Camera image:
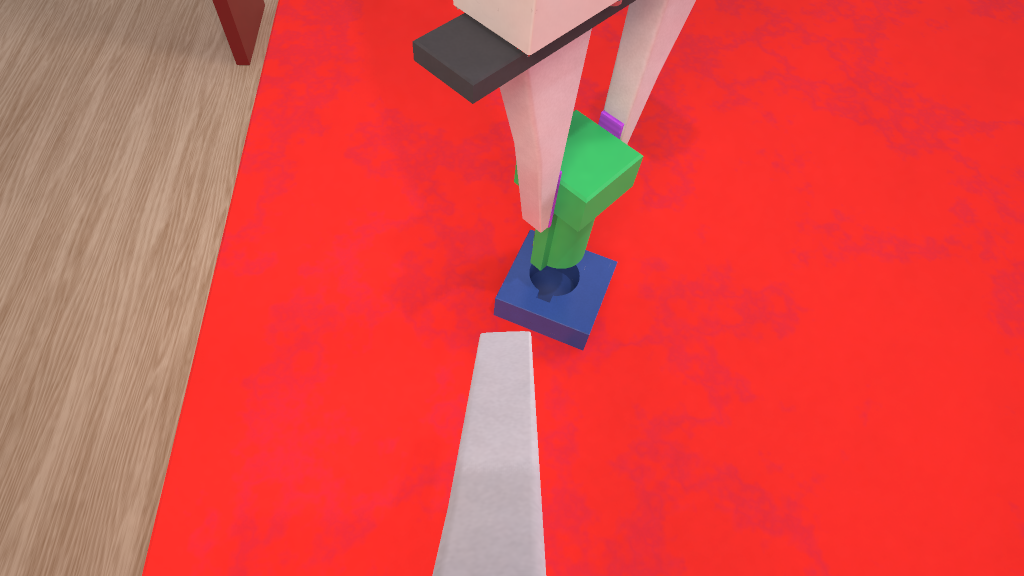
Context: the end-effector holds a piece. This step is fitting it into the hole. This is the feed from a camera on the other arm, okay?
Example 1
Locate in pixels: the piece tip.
(558,246)
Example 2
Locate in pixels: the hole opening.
(554,274)
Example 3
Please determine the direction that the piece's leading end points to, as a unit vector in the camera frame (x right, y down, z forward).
[-0.07, 0.53, 0.85]
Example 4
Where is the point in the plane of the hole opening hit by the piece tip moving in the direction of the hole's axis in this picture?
(552,273)
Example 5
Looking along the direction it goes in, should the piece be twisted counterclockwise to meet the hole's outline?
Yes.
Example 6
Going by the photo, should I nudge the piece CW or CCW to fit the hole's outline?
Nudge it 22° CCW.
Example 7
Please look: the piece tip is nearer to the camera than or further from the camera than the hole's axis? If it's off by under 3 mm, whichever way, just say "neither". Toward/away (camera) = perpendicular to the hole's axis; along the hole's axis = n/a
neither
